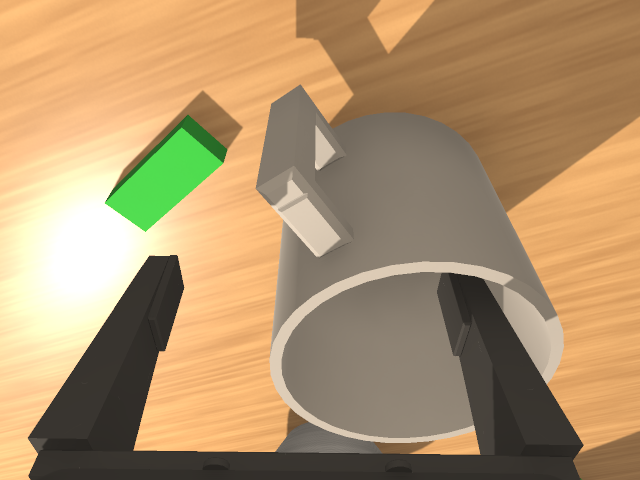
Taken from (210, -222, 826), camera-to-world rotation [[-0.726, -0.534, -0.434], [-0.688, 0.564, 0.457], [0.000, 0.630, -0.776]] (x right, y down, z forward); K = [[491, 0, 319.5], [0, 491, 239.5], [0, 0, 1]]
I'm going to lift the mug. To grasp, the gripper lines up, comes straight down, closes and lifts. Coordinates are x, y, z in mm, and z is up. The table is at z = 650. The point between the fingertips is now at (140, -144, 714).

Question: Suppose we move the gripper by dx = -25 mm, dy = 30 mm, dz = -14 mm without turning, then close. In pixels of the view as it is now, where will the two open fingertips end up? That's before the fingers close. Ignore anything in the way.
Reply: (201, 320) and (411, 324)

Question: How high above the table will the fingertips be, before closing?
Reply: 49 mm

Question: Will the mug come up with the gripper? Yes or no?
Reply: Yes
